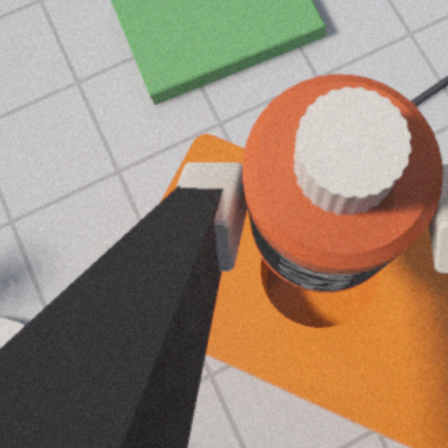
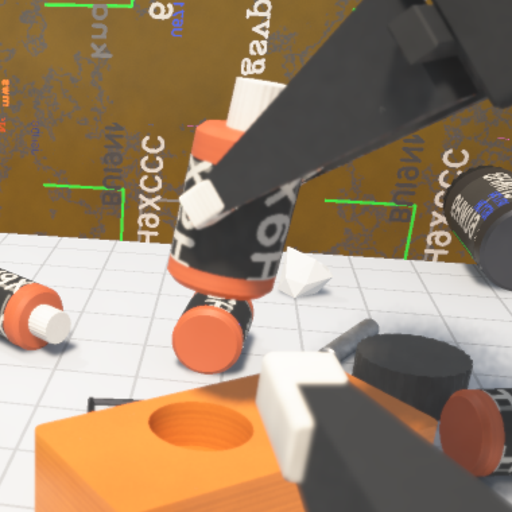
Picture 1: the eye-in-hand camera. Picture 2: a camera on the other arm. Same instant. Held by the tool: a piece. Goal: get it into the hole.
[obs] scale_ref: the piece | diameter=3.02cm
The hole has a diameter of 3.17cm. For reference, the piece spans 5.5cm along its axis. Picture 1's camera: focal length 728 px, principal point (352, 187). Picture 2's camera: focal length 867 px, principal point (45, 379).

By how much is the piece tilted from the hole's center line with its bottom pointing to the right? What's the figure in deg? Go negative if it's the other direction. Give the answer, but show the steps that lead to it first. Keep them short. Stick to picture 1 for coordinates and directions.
Bottom at (325, 219)
50 mm back along its center line: (350, 151)
If it were straight, that would be at (314, 119)
The difference has a component of 36.3 px to the right
At about 7.24 px/mm, that's 36.3 / 7.24 = 5.0 mm
Its top leans asin(5.0 / 50) = 6° that way, so its bottom points to the left
Answer: -6

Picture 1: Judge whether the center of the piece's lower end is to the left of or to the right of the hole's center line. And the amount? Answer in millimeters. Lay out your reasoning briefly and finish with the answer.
Bottom at (325, 219), hole at (320, 266)
Gap along the axis ≈ 44.5 mm
Pushed straight in, it lands at (330, 266)
Its miss has a component of 9.8 px to the right
Scale that way ≈ 3.82 px/mm
Offset = 9.8 / 3.82 = 2.6 mm
Answer: Right, 2.6 mm

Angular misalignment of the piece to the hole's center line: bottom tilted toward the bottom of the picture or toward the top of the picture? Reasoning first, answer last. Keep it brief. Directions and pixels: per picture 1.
Bottom at (325, 219)
50 mm back along its center line: (350, 151)
If it were straight, that would be at (314, 119)
The difference has a component of 30.9 px toward the bottom of the picture
At about 6.69 px/mm, that's 30.9 / 6.69 = 4.6 mm
Its top leans asin(4.6 / 50) = 5° that way, so its bottom points toward the top of the picture
Answer: Up

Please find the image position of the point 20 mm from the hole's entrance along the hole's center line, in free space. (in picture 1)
(317, 248)

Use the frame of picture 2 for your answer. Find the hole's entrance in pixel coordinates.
(200, 425)

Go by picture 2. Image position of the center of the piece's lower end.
(218, 283)

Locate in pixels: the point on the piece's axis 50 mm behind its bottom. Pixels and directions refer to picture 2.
(261, 102)

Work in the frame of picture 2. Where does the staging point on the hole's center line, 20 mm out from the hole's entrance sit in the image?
(206, 365)

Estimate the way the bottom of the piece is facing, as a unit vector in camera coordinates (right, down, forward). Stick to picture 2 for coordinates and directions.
[-0.14, 0.90, 0.41]

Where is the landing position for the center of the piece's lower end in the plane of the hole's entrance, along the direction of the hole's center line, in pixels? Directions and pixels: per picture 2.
(204, 421)

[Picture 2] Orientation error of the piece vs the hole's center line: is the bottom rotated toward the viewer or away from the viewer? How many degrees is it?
Toward, 3°

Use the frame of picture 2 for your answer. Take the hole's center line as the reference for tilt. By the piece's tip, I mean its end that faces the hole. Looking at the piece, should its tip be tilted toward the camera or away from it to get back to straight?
away

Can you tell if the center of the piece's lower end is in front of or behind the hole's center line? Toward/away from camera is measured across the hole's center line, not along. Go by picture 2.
Behind

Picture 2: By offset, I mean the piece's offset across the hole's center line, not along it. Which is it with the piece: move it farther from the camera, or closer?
Move it closer to the camera, 2.3 mm.
